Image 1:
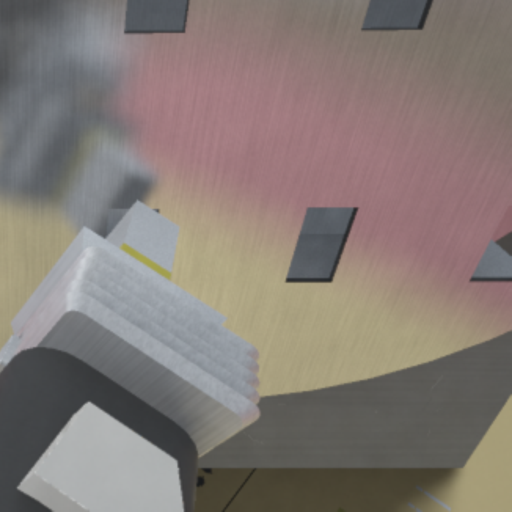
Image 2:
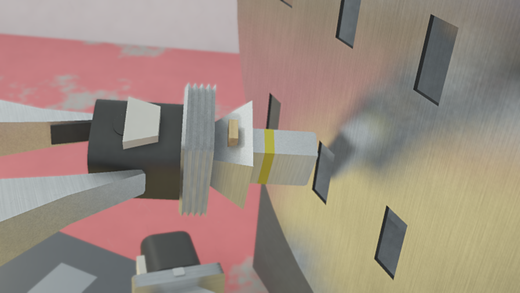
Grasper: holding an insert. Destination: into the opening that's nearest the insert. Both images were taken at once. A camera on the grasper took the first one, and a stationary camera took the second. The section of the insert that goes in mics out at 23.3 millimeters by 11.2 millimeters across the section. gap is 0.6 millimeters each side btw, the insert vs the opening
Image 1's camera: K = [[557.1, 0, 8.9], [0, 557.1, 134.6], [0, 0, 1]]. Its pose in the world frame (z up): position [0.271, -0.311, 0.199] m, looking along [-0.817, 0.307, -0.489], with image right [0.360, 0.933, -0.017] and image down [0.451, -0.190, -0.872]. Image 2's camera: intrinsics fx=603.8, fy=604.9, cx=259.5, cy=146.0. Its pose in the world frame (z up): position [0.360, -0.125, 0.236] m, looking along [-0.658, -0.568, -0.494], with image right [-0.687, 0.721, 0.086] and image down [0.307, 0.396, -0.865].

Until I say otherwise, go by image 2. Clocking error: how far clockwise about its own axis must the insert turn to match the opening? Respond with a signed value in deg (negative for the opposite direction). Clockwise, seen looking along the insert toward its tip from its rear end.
-26
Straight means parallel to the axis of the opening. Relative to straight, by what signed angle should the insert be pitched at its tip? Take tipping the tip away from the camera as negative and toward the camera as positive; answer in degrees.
-16°
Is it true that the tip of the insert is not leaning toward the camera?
No
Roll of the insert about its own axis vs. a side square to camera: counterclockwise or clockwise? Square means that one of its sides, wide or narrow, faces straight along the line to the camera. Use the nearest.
Counterclockwise
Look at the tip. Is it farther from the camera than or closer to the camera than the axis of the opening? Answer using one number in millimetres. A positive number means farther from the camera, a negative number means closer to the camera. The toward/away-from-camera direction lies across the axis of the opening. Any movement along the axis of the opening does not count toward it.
-3.0
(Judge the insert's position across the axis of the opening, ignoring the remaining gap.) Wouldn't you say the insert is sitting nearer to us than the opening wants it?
Yes
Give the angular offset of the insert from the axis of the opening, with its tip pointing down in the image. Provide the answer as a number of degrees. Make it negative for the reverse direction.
+13
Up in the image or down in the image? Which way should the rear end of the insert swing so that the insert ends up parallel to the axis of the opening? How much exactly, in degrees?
Down, 13 deg
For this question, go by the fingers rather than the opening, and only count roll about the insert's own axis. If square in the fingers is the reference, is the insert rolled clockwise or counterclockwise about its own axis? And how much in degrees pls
Clockwise, 27 deg
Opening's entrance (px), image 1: [129, 247]
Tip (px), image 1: [131, 242]
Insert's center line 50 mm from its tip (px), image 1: [78, 423]
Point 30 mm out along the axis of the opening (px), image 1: [155, 344]
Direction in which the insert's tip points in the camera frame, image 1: [0.36, -0.44, 0.82]
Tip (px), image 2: [311, 159]
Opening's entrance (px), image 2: [322, 172]
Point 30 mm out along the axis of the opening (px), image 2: [257, 184]
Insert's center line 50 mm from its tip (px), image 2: [188, 153]
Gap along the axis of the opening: 5.8 mm
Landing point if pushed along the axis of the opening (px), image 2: [323, 157]
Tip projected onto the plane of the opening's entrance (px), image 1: [127, 227]
